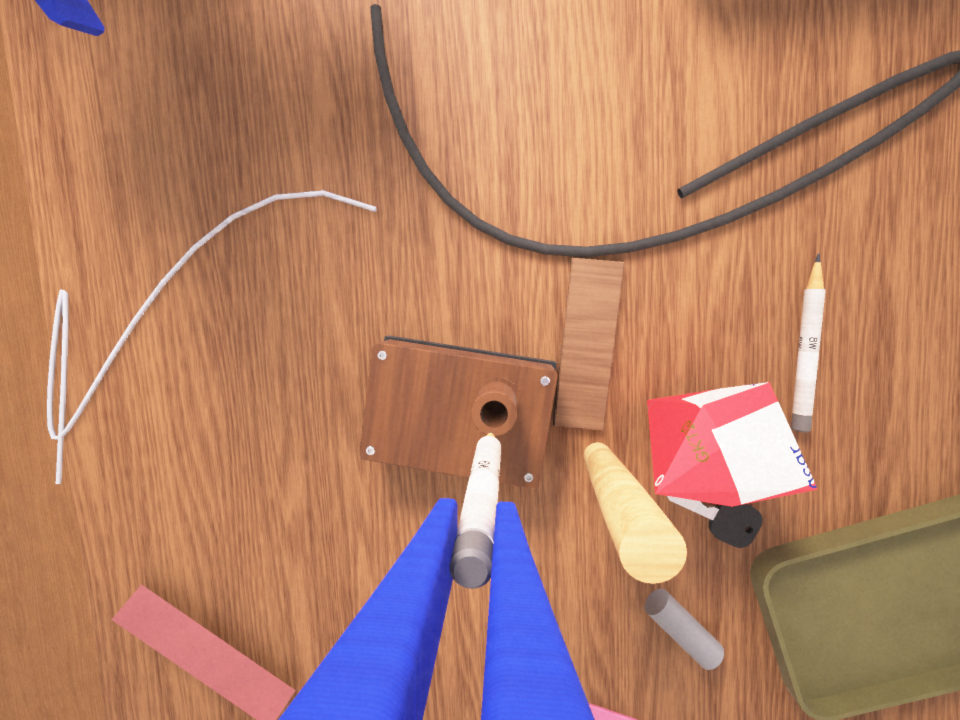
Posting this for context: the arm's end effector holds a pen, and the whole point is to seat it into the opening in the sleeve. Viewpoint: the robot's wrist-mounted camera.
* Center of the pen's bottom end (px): (491, 432)
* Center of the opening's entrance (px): (494, 414)
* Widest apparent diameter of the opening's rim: 28 px
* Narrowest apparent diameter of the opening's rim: 27 px
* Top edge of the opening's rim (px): (494, 400)
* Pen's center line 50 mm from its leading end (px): (482, 488)
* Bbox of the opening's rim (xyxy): [480, 400, 507, 427]
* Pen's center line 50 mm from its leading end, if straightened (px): (482, 482)
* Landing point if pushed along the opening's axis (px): (492, 425)
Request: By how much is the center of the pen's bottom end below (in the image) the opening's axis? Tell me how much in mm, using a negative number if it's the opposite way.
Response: 4.5
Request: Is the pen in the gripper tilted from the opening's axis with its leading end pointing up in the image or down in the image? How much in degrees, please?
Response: Up, 2°
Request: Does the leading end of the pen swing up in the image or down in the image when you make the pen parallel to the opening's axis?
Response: Down
